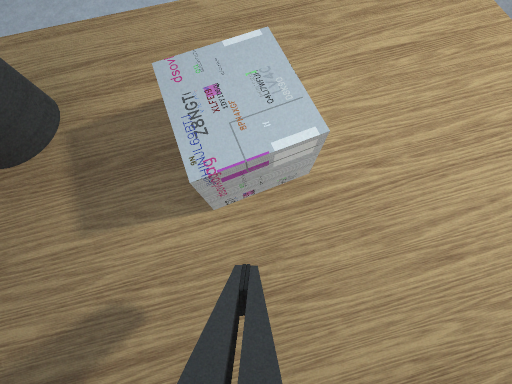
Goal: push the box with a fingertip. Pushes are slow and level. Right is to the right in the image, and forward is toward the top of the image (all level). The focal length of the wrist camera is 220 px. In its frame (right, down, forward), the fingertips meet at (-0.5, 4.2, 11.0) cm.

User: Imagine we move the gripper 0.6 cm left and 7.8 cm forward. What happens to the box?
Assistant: It slides along with almost no turn.

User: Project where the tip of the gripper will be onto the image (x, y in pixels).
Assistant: (239, 141)

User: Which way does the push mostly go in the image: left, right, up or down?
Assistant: up

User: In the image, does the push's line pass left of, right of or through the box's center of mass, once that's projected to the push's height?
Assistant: Through it

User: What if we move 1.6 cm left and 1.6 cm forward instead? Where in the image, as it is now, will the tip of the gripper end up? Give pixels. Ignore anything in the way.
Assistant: (217, 243)

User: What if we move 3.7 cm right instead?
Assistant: (321, 276)

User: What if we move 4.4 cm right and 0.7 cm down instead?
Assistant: (332, 275)

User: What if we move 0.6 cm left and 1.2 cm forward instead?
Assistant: (235, 251)
